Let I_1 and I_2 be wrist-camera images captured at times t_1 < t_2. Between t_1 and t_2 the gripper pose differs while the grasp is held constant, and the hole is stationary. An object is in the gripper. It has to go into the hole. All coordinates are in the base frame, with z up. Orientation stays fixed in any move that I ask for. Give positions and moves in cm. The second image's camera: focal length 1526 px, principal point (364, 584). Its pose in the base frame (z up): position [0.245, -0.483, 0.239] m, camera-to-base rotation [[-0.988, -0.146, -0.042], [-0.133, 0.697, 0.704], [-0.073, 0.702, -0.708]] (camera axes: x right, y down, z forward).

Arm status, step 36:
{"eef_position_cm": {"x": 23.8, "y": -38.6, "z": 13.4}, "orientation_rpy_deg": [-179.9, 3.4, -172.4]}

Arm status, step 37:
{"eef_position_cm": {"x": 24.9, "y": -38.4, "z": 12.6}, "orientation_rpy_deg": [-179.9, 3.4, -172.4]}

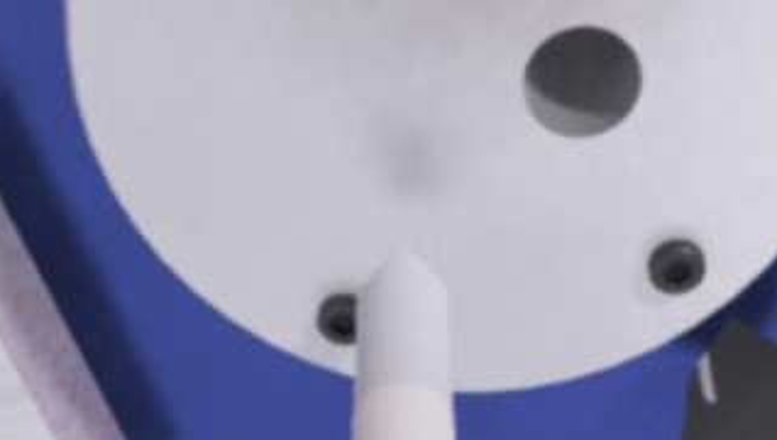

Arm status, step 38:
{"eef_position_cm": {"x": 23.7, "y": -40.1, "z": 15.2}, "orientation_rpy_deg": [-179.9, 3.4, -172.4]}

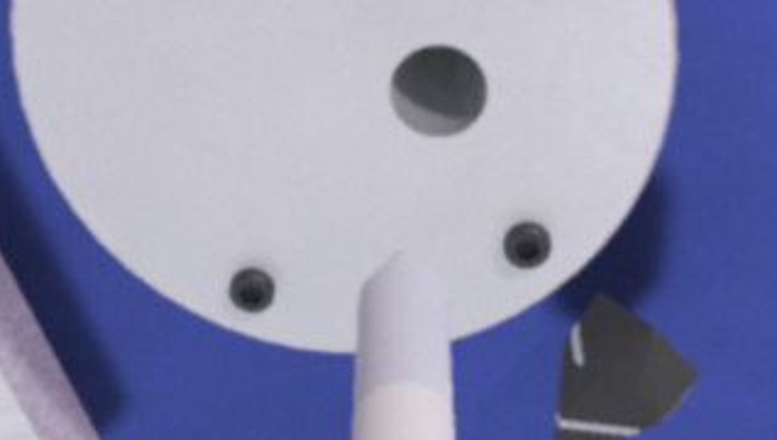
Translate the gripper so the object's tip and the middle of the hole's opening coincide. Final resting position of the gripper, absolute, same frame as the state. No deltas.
{"x": 23.5, "y": -40.2, "z": 11.9}
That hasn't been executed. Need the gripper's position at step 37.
{"x": 24.9, "y": -38.4, "z": 12.6}
